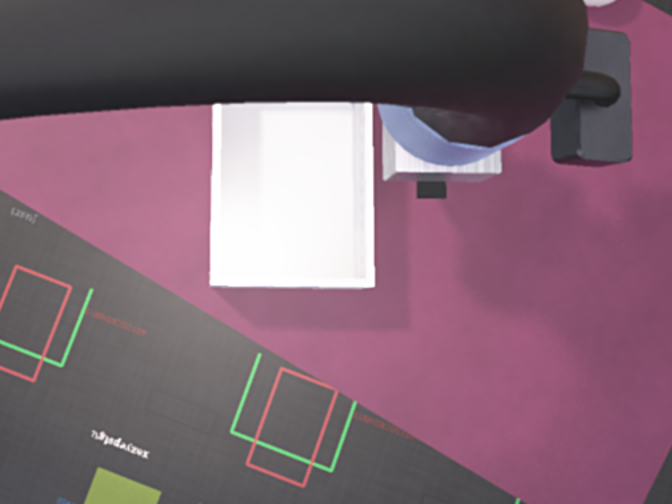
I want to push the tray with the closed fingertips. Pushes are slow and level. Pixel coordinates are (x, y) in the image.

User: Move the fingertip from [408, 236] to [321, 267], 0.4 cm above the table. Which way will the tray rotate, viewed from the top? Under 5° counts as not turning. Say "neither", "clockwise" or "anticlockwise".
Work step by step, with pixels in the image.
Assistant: In the image, it goes mostly left.
The center of mass is at [287, 175].
The push's line passes below the center of mass.
Pushing left, below the center of mass, turns it clockwise.
Answer: clockwise
